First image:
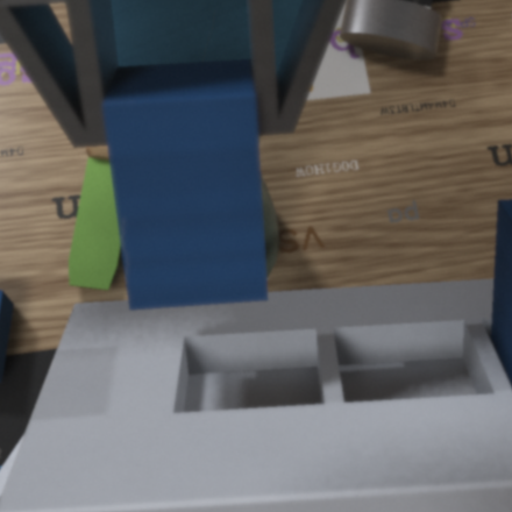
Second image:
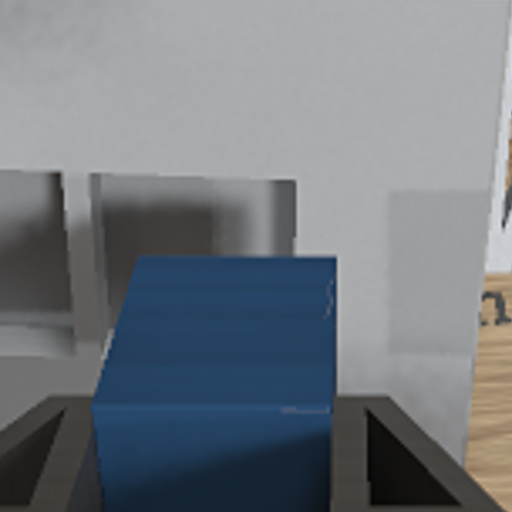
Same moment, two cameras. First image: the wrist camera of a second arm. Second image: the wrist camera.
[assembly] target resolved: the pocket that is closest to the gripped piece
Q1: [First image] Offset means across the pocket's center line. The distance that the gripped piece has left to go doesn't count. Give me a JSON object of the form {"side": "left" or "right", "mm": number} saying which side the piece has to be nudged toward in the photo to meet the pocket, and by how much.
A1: {"side": "right", "mm": 5.3}
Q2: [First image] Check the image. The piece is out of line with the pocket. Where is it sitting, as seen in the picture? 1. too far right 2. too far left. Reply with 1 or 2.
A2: 2
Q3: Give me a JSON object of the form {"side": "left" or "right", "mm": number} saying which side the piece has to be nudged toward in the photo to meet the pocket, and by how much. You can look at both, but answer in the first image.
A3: {"side": "right", "mm": 5.3}
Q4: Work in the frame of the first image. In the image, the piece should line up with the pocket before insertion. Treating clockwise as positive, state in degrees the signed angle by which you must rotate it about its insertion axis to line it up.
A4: +2°
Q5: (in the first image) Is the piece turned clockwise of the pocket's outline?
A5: No.
